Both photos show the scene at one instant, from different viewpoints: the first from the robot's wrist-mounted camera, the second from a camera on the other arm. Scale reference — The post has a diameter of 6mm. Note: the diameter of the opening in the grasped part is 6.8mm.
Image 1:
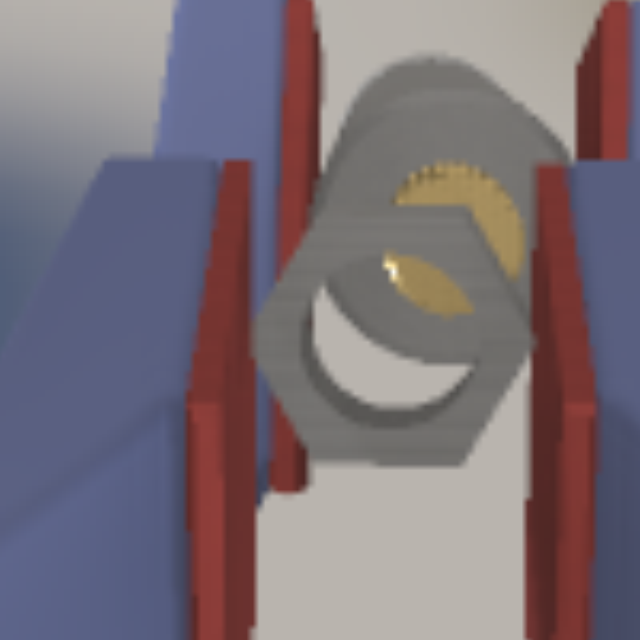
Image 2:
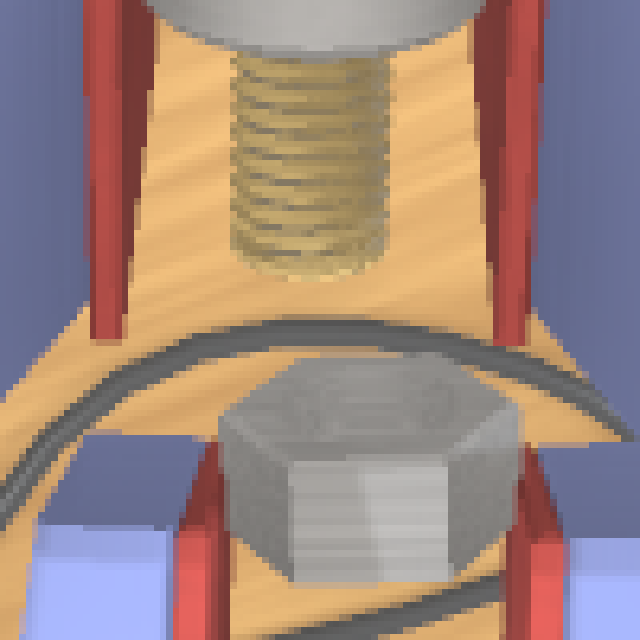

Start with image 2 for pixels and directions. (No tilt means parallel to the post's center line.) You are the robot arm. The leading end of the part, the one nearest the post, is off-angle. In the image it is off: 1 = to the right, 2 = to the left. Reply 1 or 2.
2
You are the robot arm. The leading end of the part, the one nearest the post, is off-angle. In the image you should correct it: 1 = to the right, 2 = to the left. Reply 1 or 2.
1
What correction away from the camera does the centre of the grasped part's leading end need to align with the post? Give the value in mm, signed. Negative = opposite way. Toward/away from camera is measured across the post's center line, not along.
+2.7
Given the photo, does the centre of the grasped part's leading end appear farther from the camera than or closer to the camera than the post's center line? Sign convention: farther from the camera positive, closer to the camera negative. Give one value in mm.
-2.7
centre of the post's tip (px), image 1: (455, 246)
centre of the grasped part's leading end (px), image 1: (397, 324)
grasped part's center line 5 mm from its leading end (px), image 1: (389, 341)
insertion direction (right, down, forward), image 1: [0.02, 0.15, 0.99]
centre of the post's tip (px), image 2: (309, 250)
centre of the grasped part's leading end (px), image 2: (369, 405)
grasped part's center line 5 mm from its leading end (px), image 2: (373, 521)
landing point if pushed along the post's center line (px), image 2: (372, 281)
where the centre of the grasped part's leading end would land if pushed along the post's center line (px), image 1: (396, 310)
